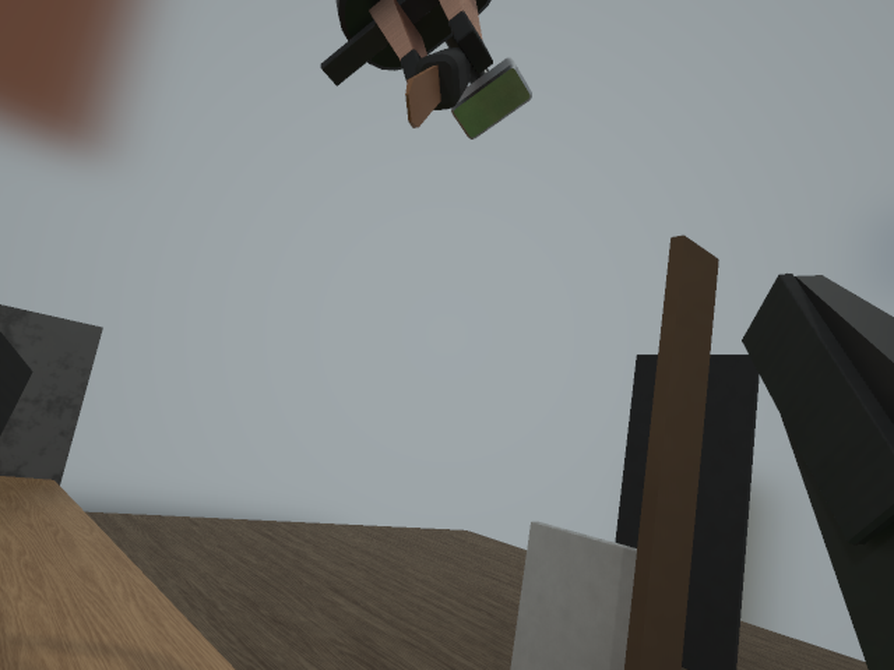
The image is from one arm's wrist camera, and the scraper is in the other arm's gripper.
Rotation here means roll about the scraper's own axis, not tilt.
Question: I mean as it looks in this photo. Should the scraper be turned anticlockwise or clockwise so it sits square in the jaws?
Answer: Anticlockwise

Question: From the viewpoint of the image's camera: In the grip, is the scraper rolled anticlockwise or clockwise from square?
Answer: Clockwise

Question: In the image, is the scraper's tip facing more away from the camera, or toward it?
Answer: Toward

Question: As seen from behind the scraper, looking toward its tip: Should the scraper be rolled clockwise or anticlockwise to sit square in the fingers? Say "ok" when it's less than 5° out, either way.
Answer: Clockwise
